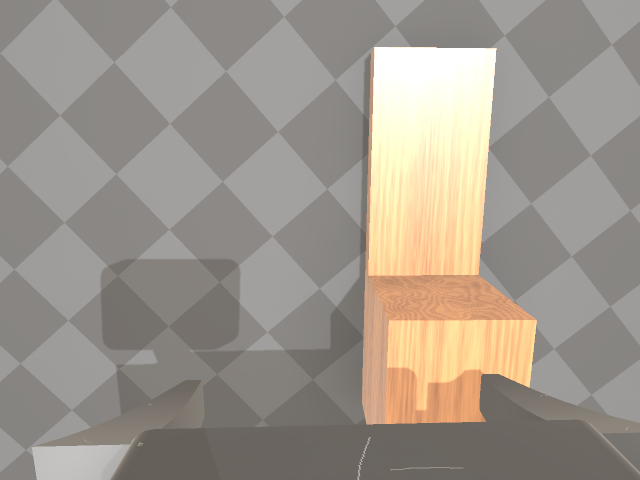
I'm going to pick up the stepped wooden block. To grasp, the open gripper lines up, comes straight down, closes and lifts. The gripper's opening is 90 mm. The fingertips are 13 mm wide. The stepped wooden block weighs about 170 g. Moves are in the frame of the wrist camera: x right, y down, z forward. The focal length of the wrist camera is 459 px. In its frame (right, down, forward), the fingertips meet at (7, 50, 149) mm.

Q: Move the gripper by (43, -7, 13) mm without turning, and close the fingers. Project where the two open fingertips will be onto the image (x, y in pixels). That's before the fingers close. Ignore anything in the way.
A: (335, 363) and (588, 358)

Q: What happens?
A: It's held firmly, and lifts cleanly.

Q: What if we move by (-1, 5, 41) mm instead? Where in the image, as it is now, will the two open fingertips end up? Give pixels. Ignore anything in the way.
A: (227, 376) and (444, 371)

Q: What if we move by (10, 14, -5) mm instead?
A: (232, 448) and (517, 441)

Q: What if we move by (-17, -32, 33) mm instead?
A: (182, 287) and (409, 283)
